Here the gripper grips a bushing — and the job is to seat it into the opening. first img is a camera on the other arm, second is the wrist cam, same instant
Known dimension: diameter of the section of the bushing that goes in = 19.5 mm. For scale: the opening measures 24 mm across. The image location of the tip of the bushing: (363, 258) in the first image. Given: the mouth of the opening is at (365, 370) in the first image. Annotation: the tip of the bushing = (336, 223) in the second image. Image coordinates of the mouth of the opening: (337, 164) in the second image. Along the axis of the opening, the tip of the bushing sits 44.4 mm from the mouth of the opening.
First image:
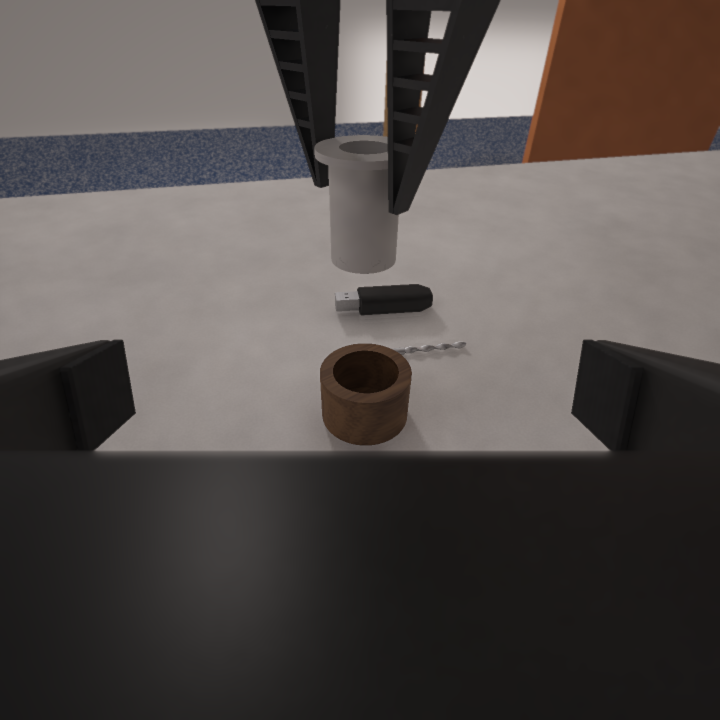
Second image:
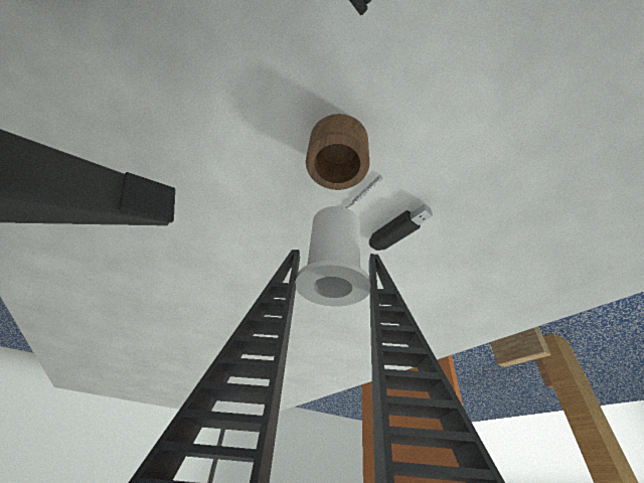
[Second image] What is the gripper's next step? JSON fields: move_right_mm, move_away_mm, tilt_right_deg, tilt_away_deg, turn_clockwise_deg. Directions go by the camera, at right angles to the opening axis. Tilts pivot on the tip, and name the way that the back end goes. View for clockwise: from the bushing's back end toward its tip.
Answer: {"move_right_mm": -1.0, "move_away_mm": 1.3, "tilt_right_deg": 0, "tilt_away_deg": 0, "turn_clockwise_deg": 0}
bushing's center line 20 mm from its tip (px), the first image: (364, 191)
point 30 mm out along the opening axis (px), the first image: (367, 299)
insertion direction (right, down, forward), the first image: [-0.01, 0.78, 0.63]
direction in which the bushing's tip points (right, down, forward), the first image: [-0.01, 0.78, 0.62]
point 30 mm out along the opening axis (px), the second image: (334, 202)
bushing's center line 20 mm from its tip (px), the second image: (334, 261)
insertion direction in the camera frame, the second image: [0.07, -0.75, 0.65]
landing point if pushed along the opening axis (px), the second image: (339, 162)
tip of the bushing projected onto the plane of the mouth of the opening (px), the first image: (361, 371)
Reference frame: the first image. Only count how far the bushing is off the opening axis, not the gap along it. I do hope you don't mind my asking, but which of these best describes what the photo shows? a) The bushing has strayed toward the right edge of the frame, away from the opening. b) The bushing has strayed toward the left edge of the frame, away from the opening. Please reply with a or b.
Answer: b
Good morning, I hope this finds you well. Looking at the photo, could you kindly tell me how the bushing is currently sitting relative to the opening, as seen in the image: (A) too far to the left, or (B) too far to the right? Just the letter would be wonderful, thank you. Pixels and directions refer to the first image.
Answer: A
